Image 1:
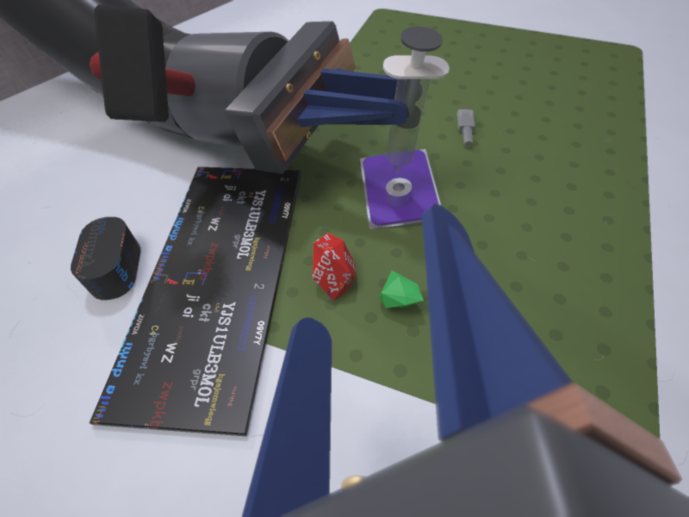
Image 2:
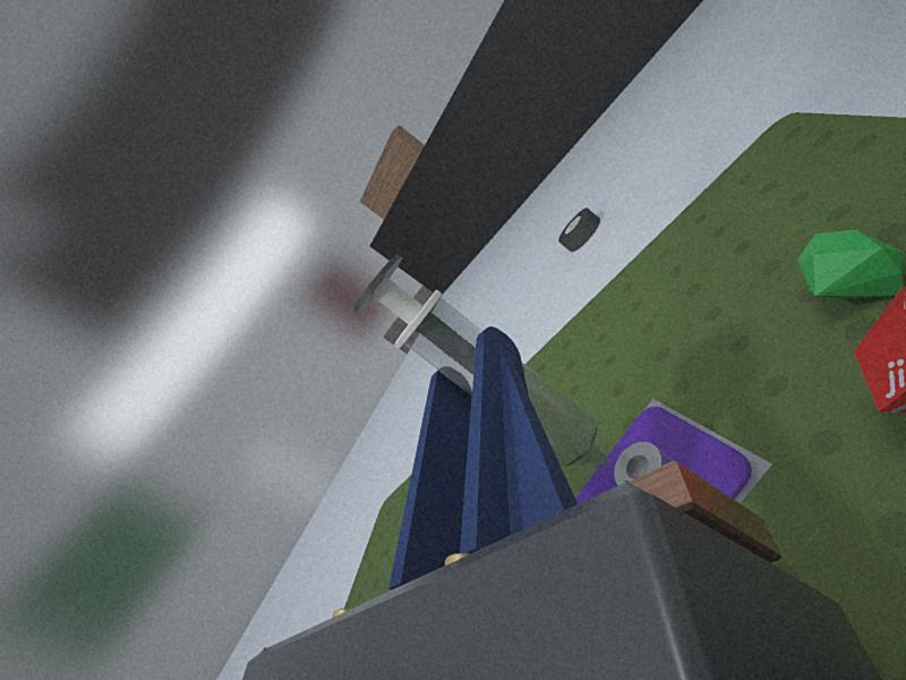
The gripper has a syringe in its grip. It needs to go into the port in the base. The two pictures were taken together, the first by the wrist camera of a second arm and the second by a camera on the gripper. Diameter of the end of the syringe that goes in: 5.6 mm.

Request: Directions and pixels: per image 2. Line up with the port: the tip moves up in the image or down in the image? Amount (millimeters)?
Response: up, 5.1 mm
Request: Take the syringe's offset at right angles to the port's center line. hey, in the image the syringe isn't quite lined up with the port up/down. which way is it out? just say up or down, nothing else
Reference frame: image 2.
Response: down
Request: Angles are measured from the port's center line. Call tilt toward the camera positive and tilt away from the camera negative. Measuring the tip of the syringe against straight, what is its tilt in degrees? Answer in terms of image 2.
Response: +9°
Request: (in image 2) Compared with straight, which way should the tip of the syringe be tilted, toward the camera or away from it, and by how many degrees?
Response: Away from the camera, 9°
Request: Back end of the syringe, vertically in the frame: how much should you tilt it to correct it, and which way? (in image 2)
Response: 4°, down
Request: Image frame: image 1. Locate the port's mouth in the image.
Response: (398, 187)
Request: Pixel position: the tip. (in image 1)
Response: (396, 170)
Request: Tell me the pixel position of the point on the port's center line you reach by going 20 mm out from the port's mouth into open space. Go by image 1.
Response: (397, 164)
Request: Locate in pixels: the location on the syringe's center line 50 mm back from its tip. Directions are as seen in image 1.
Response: (408, 105)
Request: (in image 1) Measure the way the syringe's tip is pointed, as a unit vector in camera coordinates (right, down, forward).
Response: [-0.05, 0.56, 0.82]
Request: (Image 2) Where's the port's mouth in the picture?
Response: (636, 466)
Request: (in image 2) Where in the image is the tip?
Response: (605, 464)
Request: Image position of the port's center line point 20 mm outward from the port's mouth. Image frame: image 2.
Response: (593, 436)
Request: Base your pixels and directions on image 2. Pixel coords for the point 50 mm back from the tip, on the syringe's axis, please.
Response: (481, 366)
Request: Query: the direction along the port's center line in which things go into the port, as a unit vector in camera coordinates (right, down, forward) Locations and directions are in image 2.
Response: [0.79, 0.55, 0.28]
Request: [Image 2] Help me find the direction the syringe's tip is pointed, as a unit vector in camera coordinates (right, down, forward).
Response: [0.78, 0.62, 0.12]
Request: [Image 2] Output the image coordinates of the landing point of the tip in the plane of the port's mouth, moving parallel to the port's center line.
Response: (627, 479)
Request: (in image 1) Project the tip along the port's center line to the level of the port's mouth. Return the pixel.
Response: (397, 181)
